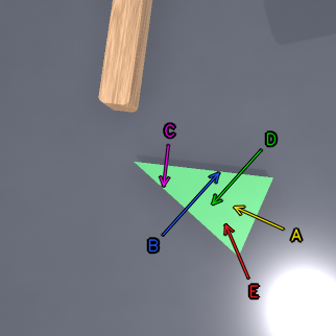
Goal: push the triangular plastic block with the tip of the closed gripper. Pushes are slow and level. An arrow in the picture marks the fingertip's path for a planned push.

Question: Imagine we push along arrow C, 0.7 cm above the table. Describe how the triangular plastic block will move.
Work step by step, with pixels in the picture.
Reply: The push goes from (168, 145) to (163, 185).
In the picture, it goes mostly down.
The center of mass is at (215, 198).
The push's line passes left of the center of mass.
Pushing down, left of the center of mass, turns it counterclockwise.
Answer: It slides, and turns counterclockwise by about 15° (seen from above).
